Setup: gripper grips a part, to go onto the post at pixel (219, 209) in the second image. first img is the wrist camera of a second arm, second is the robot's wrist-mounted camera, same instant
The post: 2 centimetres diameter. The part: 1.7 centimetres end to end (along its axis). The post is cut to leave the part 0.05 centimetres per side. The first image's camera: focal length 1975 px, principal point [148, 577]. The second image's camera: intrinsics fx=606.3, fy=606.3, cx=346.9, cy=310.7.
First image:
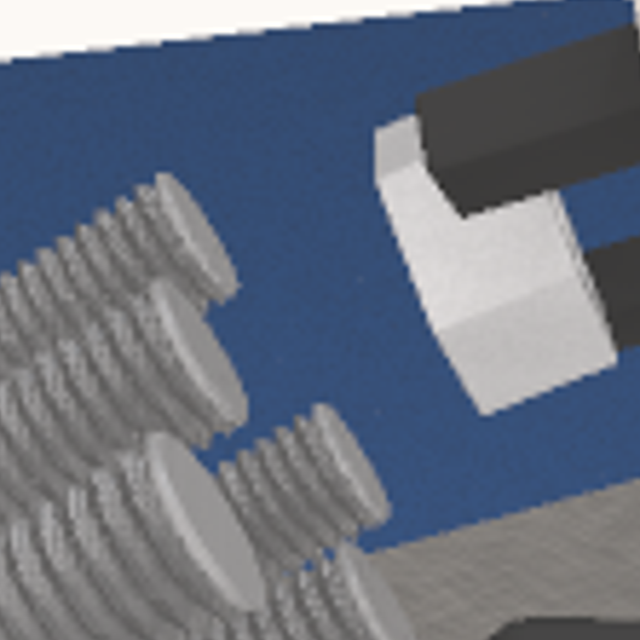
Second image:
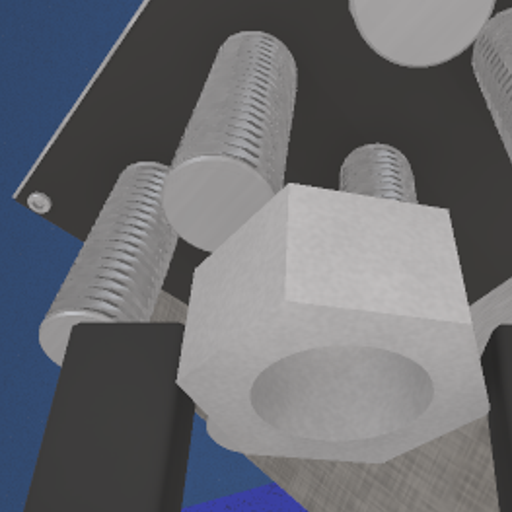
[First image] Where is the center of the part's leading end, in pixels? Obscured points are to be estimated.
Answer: [427, 273]
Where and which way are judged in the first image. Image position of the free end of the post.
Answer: [206, 348]
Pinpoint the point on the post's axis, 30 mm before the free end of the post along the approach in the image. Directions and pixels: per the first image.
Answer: [434, 205]
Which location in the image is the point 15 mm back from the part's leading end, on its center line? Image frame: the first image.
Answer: [545, 223]
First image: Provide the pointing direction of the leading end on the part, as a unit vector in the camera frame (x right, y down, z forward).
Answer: [-0.89, 0.35, 0.29]
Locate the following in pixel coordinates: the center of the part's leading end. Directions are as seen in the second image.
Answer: [338, 286]
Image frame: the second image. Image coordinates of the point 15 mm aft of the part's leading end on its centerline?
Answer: [341, 383]
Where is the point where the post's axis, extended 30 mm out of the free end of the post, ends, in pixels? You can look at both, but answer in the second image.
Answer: [183, 337]
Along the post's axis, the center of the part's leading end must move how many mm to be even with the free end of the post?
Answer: 24.2 mm
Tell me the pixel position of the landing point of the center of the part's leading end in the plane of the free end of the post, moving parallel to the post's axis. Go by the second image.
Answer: [339, 190]
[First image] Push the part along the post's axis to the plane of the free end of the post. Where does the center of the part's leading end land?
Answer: [257, 377]
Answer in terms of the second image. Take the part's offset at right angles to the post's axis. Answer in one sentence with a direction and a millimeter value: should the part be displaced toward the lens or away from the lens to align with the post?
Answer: It should be displaced 7.5 mm away from the lens.
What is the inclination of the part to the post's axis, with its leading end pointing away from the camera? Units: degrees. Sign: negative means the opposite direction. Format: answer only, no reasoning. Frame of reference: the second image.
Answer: -8
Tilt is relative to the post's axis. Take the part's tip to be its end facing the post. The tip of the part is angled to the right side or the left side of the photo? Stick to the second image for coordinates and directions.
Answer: It is angled to the left side.
